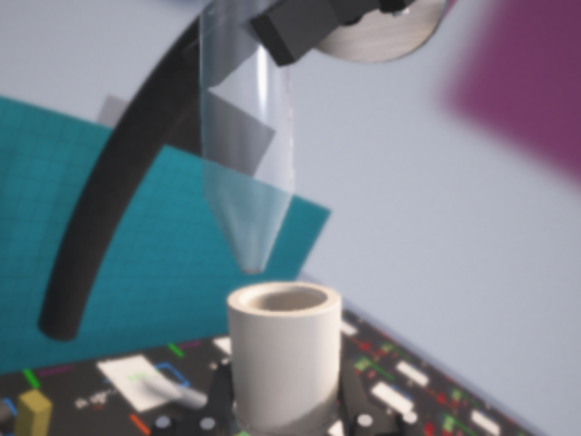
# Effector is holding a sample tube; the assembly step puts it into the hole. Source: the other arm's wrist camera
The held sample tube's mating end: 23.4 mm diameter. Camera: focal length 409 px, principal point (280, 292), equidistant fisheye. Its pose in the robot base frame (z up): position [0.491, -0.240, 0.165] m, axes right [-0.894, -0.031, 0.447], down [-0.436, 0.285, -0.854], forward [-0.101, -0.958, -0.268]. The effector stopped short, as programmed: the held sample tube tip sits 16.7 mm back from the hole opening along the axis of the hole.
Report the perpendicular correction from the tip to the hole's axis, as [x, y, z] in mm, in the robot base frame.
[-6.7, -29.2, 3.7]
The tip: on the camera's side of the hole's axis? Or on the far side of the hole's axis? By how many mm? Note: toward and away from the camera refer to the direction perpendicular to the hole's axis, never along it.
Camera's side, 29 mm
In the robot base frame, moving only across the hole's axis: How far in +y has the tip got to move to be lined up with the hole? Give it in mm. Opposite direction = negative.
-29
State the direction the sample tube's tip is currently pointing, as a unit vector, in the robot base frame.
[-0.47, -0.01, -0.88]
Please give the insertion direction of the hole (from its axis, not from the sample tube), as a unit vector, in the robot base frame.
[-0.47, 0.00, -0.88]
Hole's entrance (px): (283, 296)
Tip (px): (251, 271)
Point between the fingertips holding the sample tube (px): (232, 55)
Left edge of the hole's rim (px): (245, 298)
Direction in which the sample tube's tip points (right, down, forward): [0.03, 0.96, 0.29]
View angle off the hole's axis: 73°
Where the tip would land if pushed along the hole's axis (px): (254, 327)
